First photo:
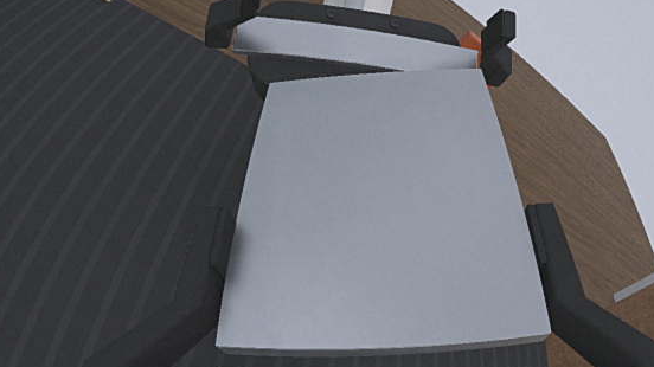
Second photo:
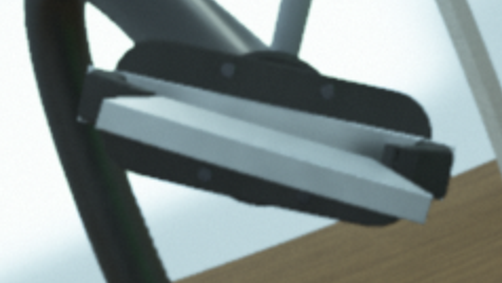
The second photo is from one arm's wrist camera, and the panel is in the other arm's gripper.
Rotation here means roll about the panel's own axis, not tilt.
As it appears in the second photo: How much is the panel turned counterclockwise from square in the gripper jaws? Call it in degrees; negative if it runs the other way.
-4.1

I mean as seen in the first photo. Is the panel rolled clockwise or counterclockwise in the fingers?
counterclockwise

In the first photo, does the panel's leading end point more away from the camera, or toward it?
away

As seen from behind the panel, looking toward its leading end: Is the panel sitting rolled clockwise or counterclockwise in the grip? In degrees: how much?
counterclockwise, 4.1 degrees
